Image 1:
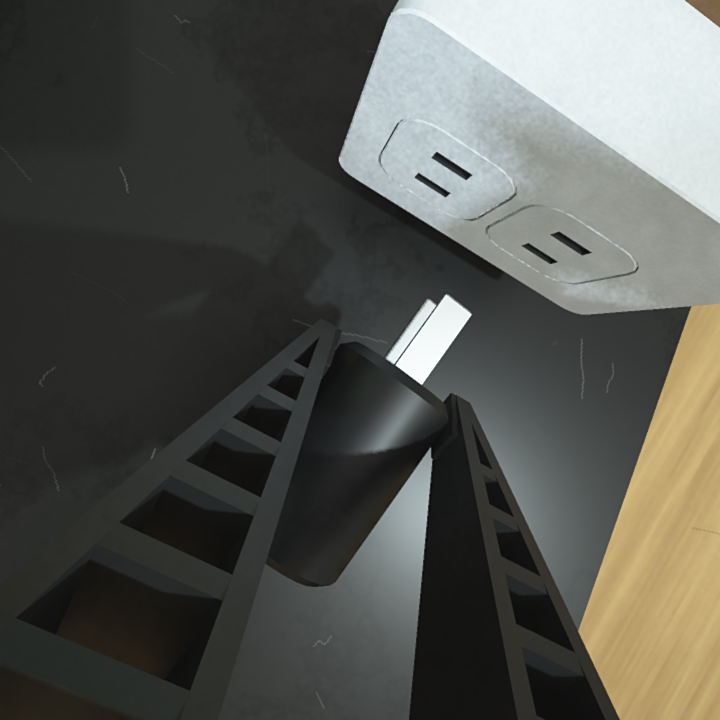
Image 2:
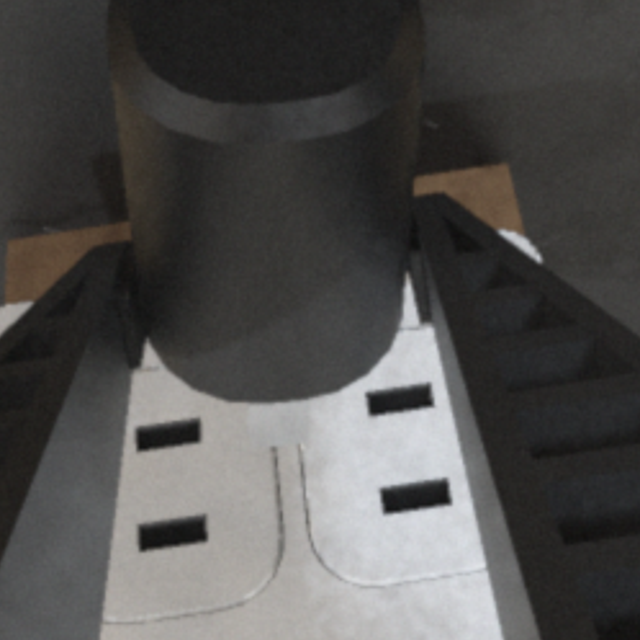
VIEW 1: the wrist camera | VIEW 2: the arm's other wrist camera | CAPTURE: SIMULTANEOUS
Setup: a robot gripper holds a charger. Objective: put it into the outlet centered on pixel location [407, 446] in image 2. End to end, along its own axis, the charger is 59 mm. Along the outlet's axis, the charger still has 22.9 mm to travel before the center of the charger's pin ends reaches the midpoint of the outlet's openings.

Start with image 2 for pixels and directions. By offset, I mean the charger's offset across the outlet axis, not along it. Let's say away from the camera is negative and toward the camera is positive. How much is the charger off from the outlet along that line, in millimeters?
+2 mm
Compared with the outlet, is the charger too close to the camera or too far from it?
Too close
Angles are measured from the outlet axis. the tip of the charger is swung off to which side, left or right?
left
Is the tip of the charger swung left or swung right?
It's swung left.
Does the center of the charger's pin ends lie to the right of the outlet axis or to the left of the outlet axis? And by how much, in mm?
14 mm left
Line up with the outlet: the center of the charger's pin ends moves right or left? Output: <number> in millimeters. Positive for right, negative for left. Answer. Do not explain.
14
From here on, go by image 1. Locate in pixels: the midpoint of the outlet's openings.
[441, 176]
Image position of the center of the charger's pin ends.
[448, 305]
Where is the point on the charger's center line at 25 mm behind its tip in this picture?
[376, 405]
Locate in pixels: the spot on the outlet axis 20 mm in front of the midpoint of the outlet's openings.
[395, 260]
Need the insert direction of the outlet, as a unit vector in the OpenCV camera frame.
[0.48, -0.88, 0.05]
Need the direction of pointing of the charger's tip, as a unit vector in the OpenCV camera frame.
[0.58, -0.81, 0.05]
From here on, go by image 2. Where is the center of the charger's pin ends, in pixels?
[273, 388]
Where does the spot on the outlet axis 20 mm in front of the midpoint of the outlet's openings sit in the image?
[395, 360]
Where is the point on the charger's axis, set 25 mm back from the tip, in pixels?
[270, 251]
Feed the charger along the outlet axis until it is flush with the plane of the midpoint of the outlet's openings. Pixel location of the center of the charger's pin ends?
[299, 485]
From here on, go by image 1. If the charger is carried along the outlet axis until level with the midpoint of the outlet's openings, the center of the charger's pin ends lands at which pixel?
[501, 207]
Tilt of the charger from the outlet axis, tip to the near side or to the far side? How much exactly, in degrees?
1° to the far side
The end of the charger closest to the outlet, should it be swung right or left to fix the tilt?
It should be swung left.
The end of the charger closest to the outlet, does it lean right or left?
It leans right.
